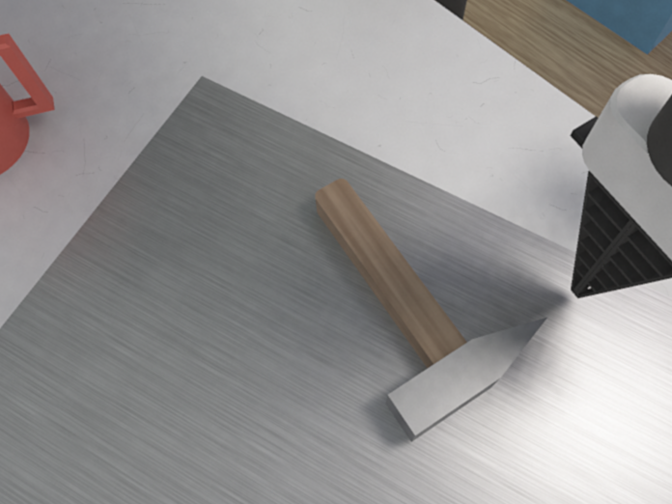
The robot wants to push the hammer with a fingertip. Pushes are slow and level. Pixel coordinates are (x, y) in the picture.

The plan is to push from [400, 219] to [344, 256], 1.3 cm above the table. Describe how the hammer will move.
It slides, and turns counterclockwise by about 20° (seen from above).
